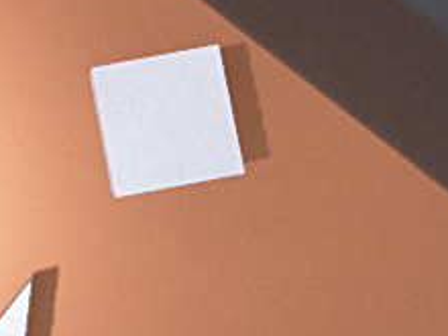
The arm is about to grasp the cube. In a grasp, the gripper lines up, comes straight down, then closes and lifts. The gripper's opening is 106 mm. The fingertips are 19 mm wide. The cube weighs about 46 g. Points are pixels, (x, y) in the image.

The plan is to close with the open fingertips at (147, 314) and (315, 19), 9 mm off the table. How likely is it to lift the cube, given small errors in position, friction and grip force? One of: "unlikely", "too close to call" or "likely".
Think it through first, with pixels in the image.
Way in: clear.
The fingers overlap it by 28 mm from their tips.
They meet a corner or a slope.
That's too steep for friction to hold.
Answer: unlikely
